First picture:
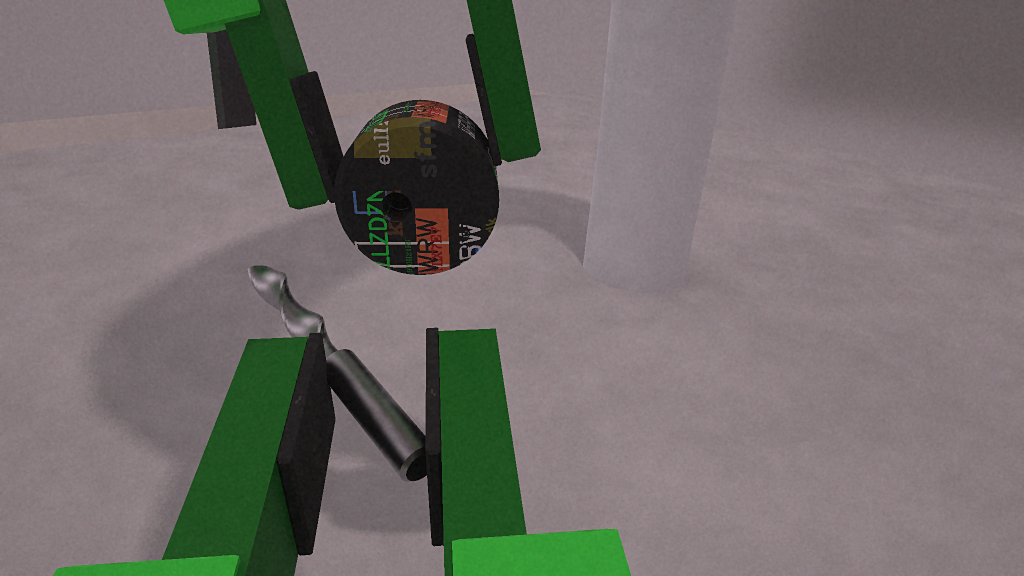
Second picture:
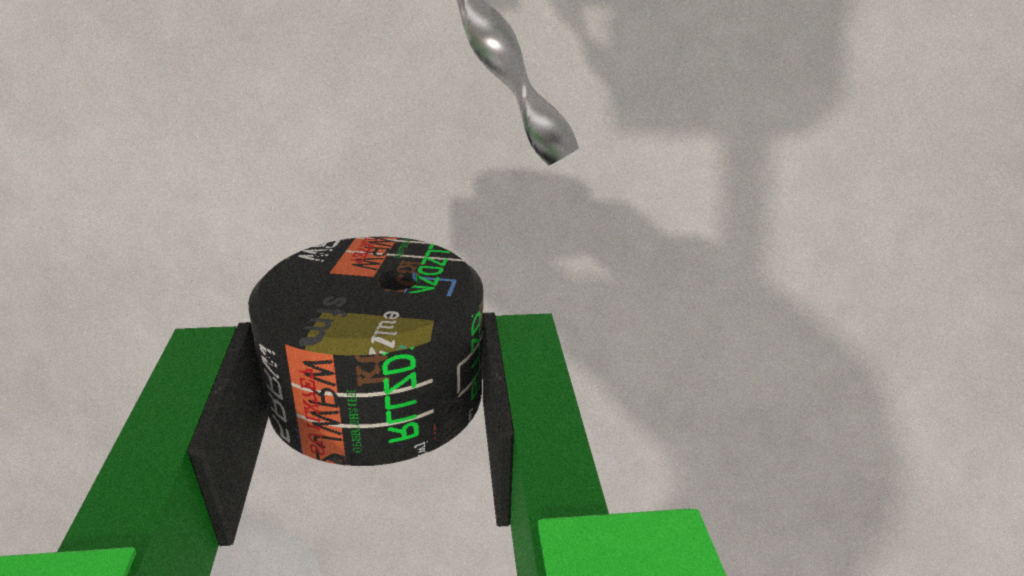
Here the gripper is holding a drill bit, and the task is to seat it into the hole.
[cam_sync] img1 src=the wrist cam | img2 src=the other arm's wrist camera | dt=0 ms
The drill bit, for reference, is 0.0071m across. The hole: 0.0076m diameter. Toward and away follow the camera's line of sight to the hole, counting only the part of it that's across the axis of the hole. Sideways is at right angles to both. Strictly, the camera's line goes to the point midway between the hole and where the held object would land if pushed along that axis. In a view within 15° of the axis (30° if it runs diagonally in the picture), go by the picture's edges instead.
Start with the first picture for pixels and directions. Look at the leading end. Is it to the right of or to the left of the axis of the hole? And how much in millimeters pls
left, 19.9 mm

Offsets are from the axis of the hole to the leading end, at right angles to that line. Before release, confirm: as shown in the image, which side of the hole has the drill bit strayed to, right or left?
Left

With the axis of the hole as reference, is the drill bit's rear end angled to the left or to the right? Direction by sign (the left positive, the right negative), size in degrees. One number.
-35.5

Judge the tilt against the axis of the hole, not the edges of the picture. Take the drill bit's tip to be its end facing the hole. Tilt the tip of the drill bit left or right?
Right

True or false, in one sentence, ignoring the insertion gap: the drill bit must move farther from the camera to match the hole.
False, it must not move farther from the camera.

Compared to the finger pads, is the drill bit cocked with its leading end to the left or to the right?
left
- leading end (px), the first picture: [262, 272]
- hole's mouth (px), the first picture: [396, 207]
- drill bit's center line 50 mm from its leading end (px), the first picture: [372, 407]
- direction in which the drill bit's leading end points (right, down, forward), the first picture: [-0.61, -0.49, 0.63]
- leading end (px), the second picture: [563, 157]
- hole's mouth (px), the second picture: [397, 279]
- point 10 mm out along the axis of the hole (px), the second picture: [394, 228]
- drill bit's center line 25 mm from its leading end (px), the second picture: [482, 22]
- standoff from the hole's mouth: 21.9 mm
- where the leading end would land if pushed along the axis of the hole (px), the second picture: [554, 272]
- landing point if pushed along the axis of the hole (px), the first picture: [287, 236]

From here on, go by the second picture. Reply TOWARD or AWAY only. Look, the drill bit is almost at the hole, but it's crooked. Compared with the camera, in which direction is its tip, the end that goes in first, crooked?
TOWARD

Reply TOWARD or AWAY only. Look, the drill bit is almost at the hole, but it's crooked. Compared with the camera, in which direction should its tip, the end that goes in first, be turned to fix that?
AWAY
